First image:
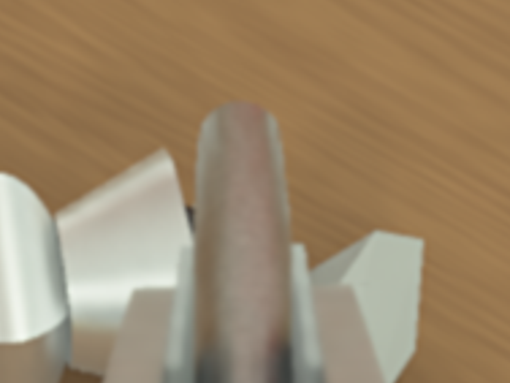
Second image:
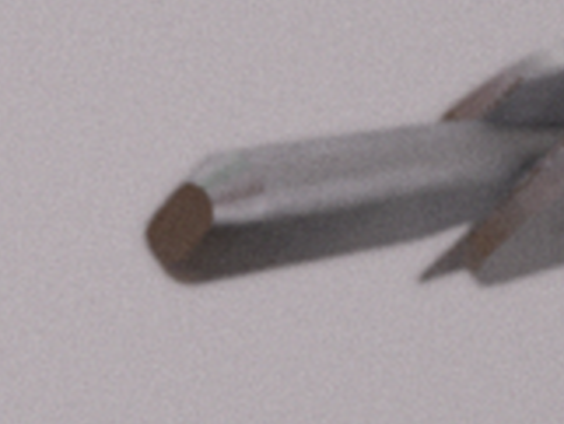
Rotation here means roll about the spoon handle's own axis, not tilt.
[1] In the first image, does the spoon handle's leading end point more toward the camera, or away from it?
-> away

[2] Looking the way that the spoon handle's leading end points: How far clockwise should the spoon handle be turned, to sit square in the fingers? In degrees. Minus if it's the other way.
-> -5

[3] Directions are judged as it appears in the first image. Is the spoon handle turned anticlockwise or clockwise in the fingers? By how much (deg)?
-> clockwise, 5°

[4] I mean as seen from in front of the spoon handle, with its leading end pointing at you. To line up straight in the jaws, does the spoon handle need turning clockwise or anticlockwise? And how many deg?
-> clockwise, 5°

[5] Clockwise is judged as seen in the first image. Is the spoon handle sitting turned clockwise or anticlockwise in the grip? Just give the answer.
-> clockwise
